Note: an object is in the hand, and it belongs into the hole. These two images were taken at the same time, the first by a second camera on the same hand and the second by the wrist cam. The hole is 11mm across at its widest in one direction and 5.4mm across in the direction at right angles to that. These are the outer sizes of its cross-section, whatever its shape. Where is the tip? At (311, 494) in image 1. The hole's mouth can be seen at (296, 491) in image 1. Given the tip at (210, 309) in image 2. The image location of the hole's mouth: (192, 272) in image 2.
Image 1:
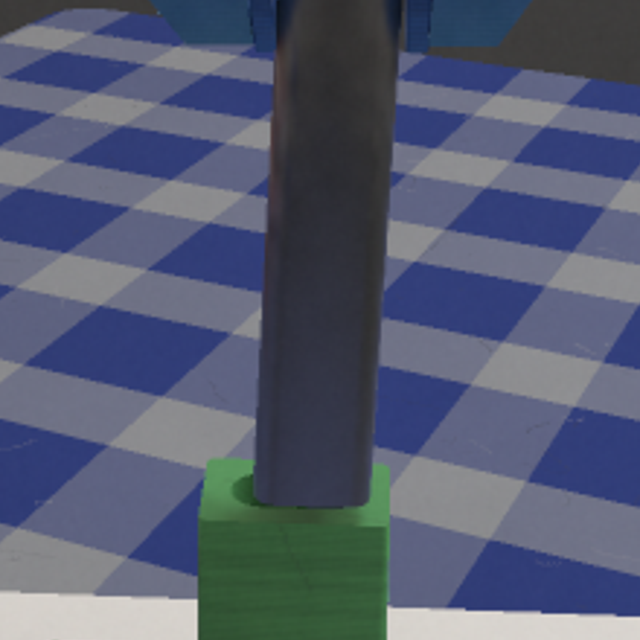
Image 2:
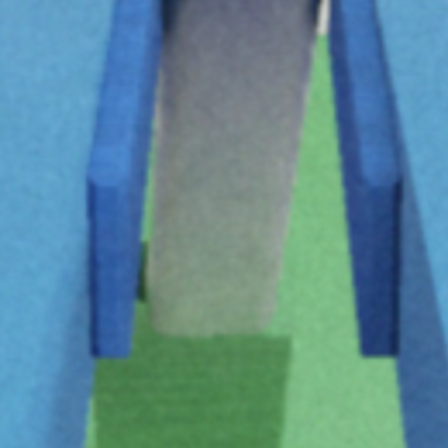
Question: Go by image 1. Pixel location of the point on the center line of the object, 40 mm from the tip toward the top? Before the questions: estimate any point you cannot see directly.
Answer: (338, 21)
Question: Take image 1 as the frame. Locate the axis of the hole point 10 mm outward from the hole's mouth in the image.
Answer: (298, 382)
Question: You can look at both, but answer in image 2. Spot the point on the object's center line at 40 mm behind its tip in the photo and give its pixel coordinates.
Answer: (240, 15)
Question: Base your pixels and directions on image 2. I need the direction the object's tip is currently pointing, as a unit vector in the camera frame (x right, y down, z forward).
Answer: [-0.06, 0.58, 0.81]
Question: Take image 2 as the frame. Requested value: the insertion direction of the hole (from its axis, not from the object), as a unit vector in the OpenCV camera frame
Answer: [-0.03, 0.56, 0.83]
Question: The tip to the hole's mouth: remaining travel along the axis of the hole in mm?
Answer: 2.1 mm
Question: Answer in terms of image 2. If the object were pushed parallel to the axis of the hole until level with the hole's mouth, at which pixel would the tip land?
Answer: (209, 321)
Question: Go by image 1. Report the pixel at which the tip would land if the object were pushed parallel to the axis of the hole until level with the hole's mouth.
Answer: (310, 517)
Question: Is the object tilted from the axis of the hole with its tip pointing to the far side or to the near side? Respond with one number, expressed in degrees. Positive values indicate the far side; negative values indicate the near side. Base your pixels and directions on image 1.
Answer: -2
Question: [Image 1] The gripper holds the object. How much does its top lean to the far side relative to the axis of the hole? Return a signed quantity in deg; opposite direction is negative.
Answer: 2
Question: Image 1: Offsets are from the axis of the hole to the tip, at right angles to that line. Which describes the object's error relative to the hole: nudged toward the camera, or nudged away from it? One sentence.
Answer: It's nudged toward the camera.
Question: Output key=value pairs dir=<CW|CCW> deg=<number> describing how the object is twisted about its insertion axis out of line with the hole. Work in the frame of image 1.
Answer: dir=CCW deg=3
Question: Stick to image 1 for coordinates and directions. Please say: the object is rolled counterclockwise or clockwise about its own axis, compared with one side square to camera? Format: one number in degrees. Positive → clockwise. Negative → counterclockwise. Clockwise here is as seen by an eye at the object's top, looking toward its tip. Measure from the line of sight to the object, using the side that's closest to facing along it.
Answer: -3
